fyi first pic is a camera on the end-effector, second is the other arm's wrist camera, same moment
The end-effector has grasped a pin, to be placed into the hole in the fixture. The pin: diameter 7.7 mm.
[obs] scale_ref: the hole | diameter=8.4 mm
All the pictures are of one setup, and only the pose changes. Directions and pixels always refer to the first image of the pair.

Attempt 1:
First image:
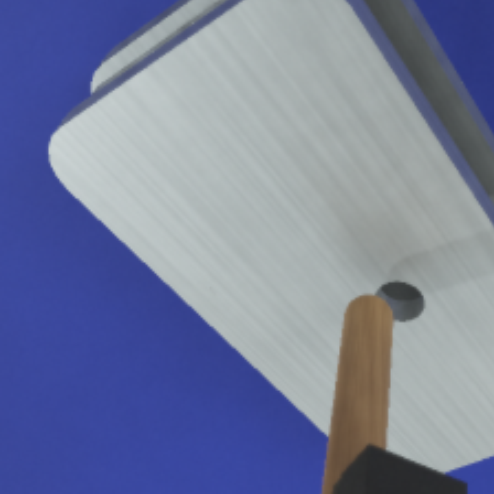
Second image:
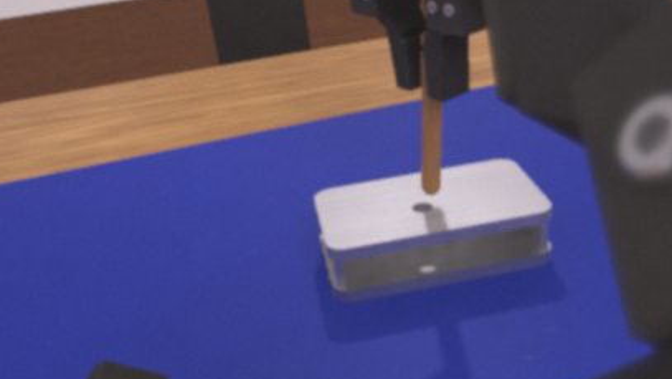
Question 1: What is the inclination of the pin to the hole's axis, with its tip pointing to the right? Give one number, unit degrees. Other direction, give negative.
-3

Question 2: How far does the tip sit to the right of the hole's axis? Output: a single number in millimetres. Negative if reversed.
-5

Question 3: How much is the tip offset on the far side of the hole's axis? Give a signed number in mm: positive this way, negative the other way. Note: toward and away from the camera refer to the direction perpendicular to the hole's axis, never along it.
-2
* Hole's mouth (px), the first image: (399, 302)
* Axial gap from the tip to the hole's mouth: 4 mm

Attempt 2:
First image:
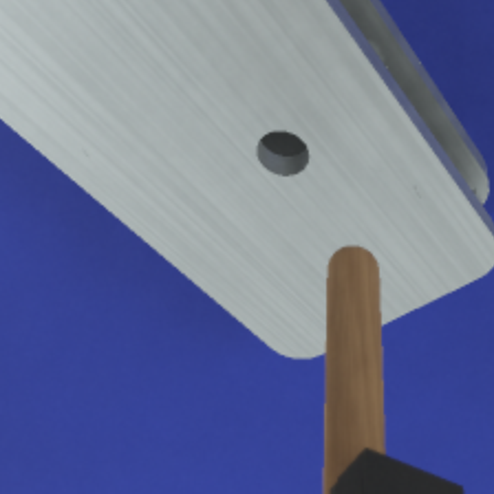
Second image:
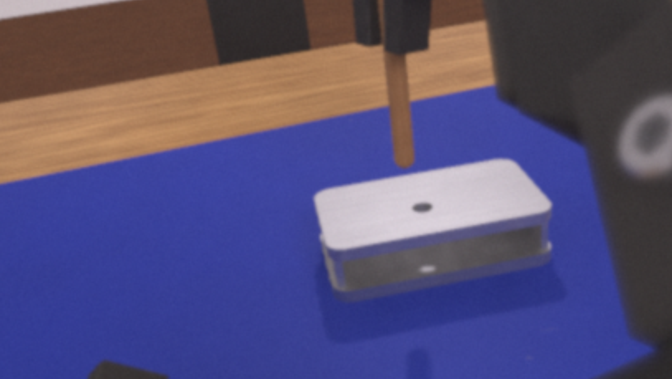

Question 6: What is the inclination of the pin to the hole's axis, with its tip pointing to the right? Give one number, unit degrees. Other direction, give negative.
0

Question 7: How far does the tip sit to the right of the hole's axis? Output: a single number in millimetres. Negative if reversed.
+11
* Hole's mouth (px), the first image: (283, 154)
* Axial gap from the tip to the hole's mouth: 23 mm

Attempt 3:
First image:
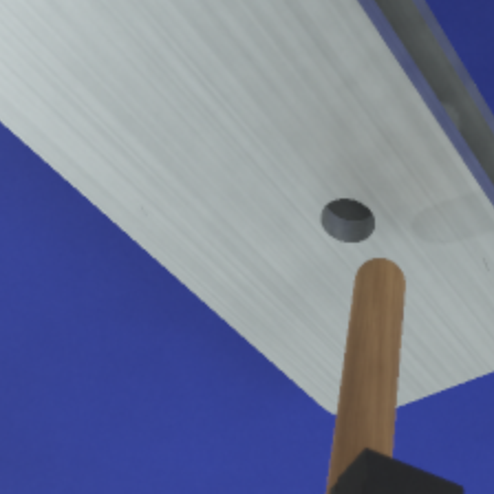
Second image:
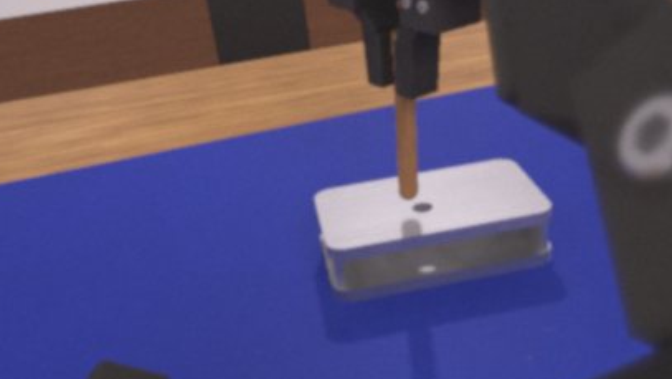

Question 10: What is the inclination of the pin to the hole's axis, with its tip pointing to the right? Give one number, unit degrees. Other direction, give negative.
0

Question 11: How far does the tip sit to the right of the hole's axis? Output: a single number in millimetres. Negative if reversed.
+6

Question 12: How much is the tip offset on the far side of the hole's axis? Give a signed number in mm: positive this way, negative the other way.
+2
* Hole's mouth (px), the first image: (348, 221)
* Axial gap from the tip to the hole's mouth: 6 mm

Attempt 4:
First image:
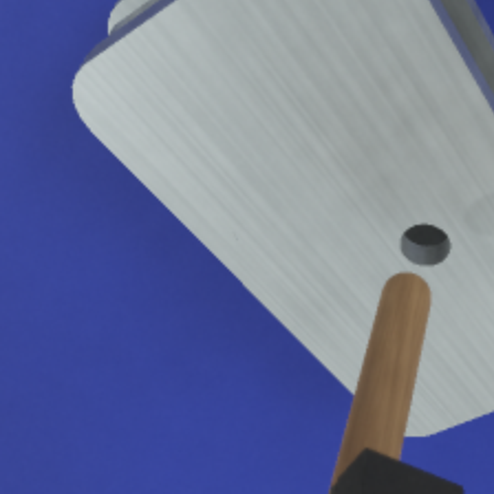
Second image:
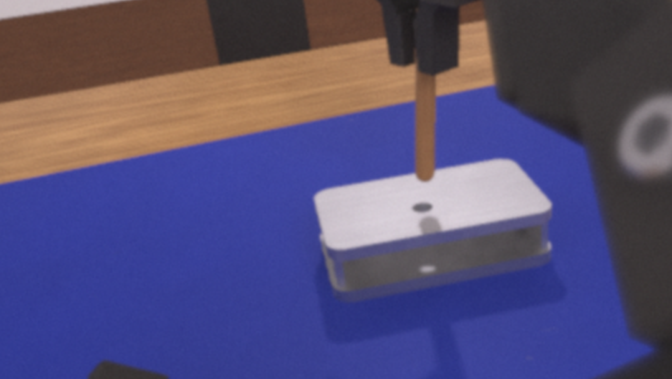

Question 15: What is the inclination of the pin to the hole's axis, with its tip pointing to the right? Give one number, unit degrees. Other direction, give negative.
+5

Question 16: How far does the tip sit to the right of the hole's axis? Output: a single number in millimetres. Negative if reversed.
-2

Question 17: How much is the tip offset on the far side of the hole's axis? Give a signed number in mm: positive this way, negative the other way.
-1
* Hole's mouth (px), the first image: (425, 245)
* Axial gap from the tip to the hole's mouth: 11 mm

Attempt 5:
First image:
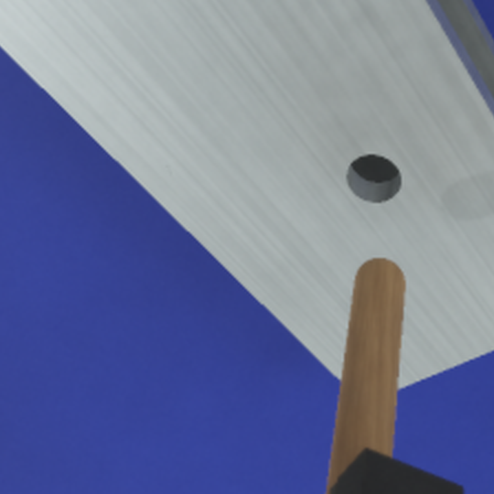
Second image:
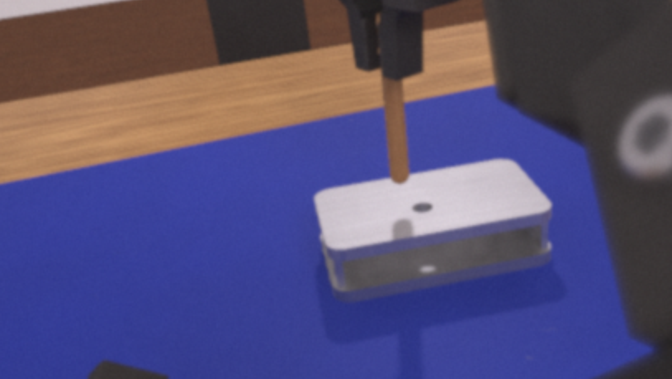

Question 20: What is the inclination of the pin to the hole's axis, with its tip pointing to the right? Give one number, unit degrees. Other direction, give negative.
+1

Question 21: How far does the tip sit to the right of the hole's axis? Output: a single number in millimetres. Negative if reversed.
+2

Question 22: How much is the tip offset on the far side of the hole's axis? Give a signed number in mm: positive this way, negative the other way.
+8
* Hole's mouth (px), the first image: (374, 179)
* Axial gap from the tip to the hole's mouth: 11 mm

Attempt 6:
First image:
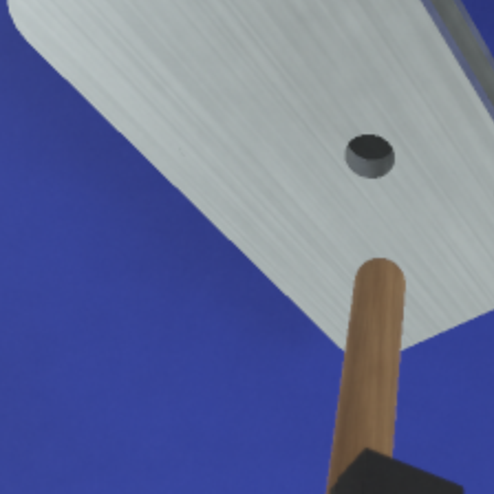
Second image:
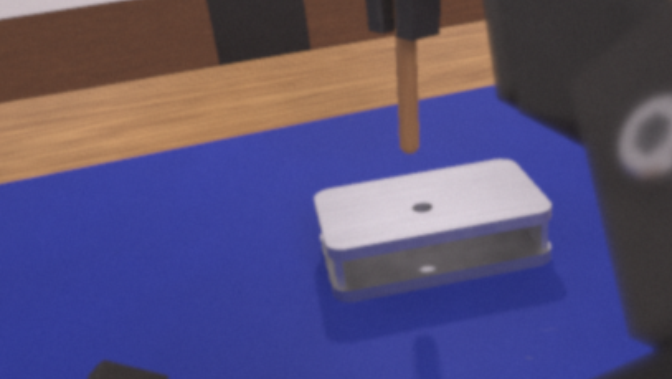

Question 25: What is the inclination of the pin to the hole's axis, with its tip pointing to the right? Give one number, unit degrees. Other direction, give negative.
+3

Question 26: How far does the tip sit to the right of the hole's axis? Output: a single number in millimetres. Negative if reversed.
+2

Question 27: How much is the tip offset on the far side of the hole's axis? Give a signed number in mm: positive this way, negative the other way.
+2
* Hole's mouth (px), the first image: (370, 156)
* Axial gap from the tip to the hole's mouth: 25 mm
